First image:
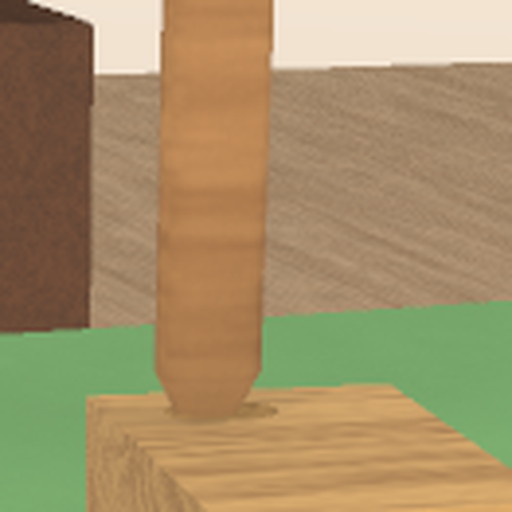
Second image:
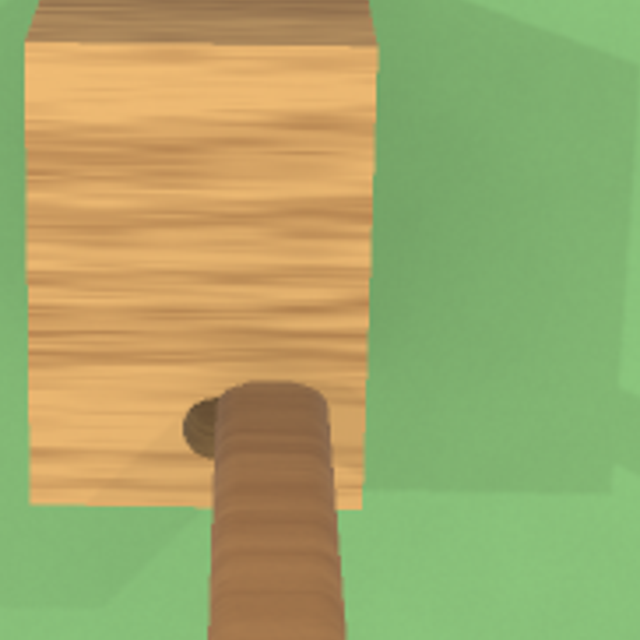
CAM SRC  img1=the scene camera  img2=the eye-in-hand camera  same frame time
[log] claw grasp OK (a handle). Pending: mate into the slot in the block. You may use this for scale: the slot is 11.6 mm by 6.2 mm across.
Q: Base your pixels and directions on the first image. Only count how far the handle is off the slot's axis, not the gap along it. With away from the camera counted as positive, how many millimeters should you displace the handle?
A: 4 mm
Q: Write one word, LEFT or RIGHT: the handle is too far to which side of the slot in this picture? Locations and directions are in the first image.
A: LEFT
